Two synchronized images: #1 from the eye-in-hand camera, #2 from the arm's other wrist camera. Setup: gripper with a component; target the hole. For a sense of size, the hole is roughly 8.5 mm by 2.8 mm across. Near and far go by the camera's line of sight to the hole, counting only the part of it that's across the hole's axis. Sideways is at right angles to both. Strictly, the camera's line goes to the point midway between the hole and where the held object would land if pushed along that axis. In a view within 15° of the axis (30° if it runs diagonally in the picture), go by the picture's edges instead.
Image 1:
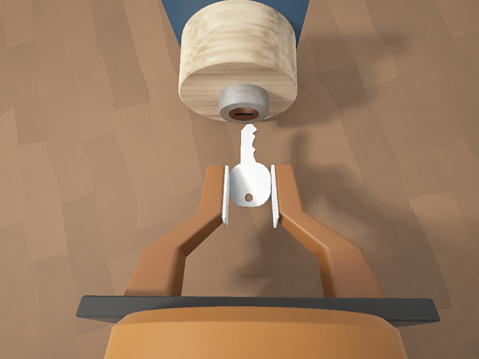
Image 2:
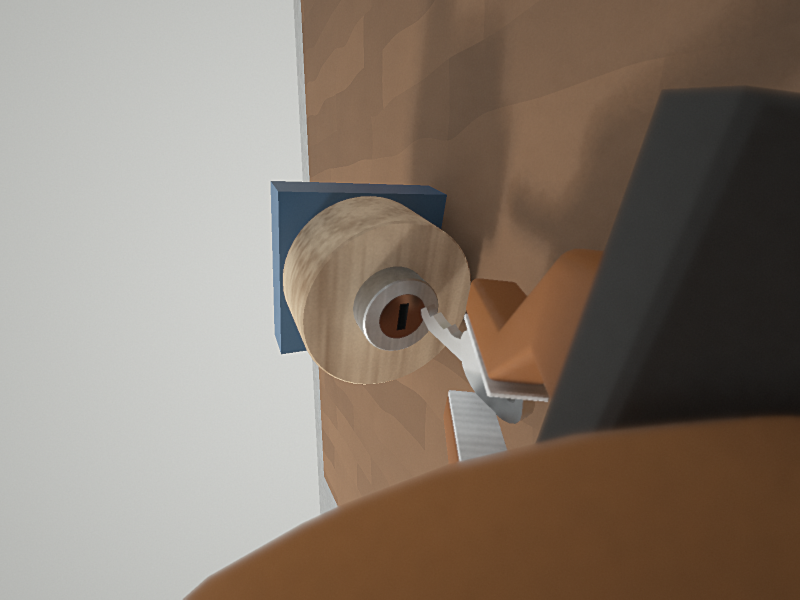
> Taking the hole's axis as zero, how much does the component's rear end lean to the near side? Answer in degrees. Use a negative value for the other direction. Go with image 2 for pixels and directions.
-3

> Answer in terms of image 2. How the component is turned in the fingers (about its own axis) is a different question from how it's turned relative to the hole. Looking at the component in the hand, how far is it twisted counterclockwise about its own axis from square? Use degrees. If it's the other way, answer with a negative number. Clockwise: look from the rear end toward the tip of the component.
16

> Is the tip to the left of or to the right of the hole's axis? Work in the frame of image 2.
Right

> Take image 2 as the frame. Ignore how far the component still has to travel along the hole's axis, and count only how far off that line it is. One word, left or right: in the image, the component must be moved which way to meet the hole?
left

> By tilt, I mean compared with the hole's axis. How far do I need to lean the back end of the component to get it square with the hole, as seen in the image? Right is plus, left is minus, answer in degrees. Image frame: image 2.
-3°

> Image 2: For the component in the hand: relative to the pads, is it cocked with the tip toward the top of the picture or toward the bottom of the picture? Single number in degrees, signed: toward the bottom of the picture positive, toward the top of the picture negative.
-1

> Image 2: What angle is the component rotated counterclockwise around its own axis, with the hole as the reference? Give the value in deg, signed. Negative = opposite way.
16

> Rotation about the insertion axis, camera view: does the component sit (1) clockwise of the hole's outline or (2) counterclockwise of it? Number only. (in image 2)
2
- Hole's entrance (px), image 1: x=243, y=114
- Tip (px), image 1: x=250, y=125
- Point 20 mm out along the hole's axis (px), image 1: x=243, y=155
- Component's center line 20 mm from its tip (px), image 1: x=250, y=165
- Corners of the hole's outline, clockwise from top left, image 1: x=234, y=113, x=252, y=112, x=252, y=115, x=234, y=115
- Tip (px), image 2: x=425, y=311
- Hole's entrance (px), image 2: x=402, y=316
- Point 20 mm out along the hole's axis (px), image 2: x=437, y=357
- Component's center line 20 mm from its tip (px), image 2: x=470, y=350
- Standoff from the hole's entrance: 3.2 mm
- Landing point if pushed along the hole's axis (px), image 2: x=420, y=305
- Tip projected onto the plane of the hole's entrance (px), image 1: x=250, y=118
